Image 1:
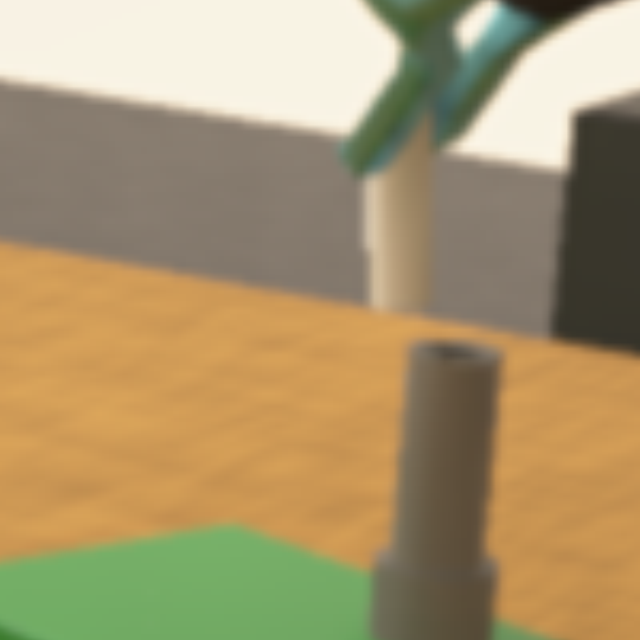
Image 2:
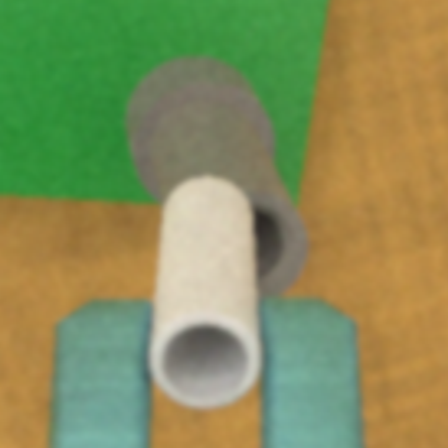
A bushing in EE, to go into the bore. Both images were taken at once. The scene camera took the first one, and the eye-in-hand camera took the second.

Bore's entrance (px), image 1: (455, 349)
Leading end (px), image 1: (401, 301)
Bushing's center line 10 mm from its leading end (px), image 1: (400, 227)
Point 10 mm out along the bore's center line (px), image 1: (462, 273)
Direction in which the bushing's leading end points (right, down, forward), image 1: [0.01, 0.92, 0.39]
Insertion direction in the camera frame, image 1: [-0.08, 0.96, 0.28]
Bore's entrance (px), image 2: (244, 250)
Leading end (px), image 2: (207, 218)
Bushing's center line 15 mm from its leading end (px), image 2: (206, 291)
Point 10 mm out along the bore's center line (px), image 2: (262, 296)
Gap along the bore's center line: 6 mm
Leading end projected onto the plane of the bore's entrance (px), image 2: (199, 194)
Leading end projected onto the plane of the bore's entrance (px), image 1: (397, 344)
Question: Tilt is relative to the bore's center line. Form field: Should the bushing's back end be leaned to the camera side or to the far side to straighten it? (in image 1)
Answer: The back end should be leaned 6° to the far side.
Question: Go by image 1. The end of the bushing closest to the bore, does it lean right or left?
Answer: It leans right.
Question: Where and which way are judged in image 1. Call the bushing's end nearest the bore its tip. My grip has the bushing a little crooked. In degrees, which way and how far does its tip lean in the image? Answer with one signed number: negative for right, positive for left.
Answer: -5°
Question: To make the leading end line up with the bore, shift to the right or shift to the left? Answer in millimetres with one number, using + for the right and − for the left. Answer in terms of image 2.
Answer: +2
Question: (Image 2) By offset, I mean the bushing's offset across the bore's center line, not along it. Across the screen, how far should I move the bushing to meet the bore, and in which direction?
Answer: 2 mm to the right
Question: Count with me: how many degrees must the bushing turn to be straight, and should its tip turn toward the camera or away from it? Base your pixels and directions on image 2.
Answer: 3 degrees, toward the camera.
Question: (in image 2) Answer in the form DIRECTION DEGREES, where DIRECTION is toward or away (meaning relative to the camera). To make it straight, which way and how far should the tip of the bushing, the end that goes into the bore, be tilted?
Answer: toward 3
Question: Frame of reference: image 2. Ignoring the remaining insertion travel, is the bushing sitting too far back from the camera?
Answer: No.
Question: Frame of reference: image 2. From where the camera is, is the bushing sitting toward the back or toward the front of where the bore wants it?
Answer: front
